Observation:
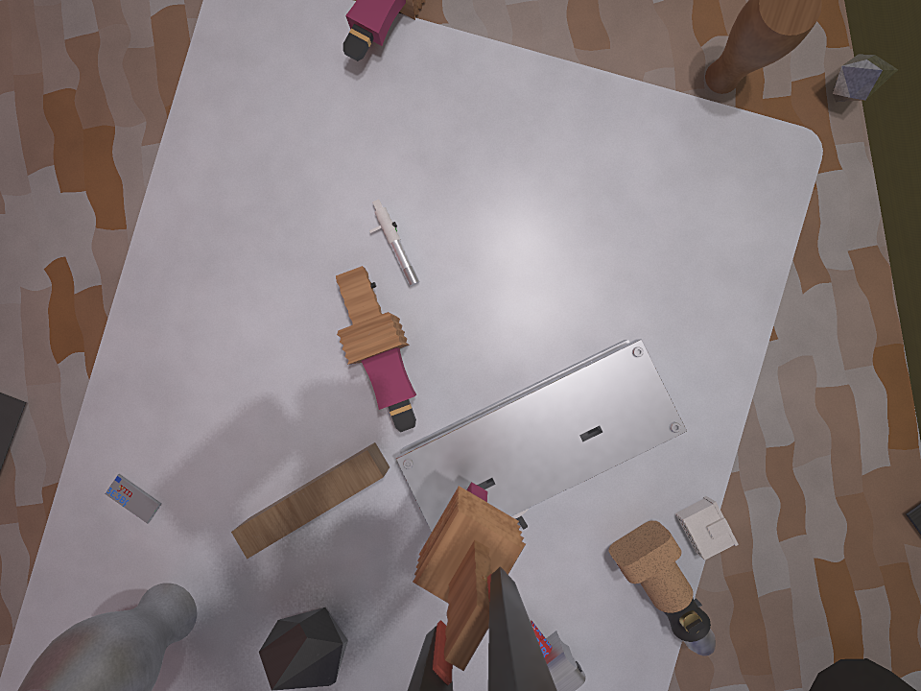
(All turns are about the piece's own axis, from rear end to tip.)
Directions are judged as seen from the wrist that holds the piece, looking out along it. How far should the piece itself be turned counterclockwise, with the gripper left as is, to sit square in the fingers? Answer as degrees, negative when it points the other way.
-17
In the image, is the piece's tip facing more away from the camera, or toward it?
Away
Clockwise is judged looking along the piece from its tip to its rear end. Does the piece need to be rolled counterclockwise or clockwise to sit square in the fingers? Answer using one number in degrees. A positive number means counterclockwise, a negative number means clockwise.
17
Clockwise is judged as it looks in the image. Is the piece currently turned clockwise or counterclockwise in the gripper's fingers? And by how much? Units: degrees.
17° counterclockwise
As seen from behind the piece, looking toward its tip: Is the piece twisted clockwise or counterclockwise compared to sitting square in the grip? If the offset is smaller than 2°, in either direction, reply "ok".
Counterclockwise
